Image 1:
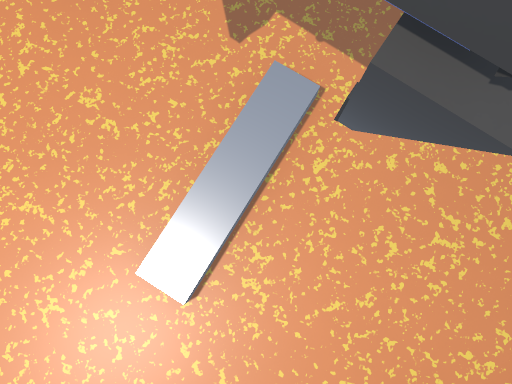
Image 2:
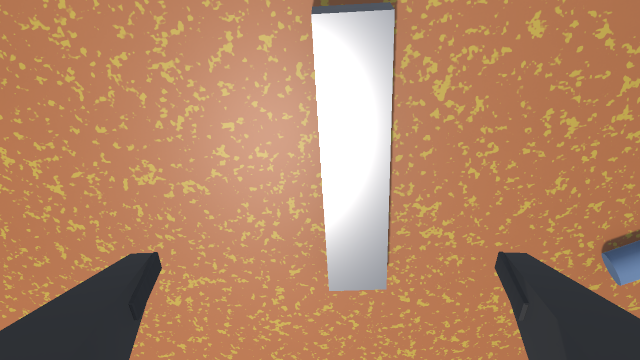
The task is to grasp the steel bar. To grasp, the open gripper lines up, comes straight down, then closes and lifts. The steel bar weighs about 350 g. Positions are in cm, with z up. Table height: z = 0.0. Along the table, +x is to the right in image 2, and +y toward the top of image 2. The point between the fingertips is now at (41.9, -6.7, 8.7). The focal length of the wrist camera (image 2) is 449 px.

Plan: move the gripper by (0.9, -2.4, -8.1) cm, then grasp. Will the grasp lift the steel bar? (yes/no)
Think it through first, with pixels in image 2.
Open fingertips: (252, 172) and (443, 171)
Their height above the table: 0.6 cm
Way in: clear.
The fingers overlap it by 0.7 cm from their tips.
Width at the pads: 2.7 cm
Once gripped, the pads press on it head-on.
Weight: about 350 g
Center of mass: (354, 169), 0.2 cm horizontally from the middle of where it's gripped
The pads can hold that.
Answer: yes

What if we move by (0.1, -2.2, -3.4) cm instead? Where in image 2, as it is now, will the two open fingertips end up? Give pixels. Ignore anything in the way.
(209, 239) and (453, 238)

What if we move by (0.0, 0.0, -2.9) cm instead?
(190, 192) and (464, 192)

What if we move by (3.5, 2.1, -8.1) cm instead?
(314, 66) and (534, 64)

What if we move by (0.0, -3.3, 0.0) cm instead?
(182, 349) and (471, 349)

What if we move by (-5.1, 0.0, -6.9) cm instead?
(81, 132) and (296, 131)
